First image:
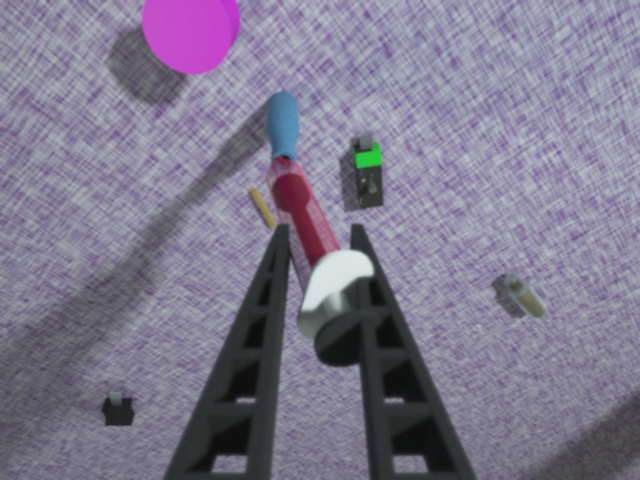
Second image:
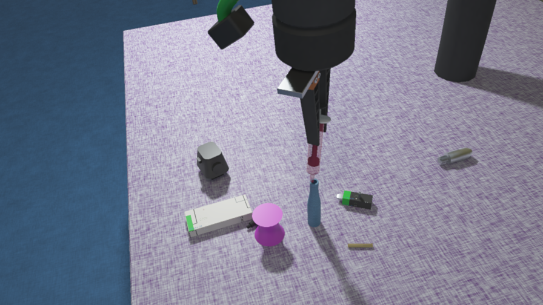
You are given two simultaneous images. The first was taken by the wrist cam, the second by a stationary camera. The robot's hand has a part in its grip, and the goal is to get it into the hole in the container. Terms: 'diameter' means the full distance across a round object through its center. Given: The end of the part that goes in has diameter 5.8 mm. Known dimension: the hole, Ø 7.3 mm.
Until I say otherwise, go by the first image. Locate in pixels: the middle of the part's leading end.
(277, 160)
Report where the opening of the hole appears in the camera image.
(283, 162)
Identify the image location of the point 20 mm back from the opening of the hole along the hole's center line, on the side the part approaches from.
(283, 183)
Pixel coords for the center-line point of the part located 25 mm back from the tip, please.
(289, 188)
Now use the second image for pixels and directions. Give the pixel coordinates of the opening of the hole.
(314, 181)
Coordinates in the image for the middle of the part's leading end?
(311, 181)
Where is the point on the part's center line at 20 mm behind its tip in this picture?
(313, 167)
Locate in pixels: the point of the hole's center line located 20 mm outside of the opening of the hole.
(314, 169)
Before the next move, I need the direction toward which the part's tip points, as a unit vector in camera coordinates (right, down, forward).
[-0.02, 0.84, 0.54]
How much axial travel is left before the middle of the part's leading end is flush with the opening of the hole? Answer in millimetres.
2.2 mm
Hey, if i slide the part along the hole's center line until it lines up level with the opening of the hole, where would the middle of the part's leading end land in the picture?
(311, 182)
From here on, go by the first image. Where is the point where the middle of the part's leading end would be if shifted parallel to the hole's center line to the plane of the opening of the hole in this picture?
(277, 158)
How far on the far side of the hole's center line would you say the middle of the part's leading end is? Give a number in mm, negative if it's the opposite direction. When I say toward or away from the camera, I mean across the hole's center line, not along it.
-1.9
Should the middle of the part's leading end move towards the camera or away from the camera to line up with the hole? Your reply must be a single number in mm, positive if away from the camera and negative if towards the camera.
+1.9
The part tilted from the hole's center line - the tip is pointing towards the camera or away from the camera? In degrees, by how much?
0°
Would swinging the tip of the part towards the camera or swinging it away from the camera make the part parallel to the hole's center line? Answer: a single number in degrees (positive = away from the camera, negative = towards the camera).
0
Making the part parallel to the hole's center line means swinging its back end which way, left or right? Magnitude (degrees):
10° left
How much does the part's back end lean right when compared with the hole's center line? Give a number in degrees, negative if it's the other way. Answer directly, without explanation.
+10
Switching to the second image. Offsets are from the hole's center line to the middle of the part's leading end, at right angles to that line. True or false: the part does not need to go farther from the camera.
False
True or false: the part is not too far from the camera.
True
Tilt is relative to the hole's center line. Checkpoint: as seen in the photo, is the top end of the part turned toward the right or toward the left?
right
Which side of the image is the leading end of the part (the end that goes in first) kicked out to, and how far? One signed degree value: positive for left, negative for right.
4°
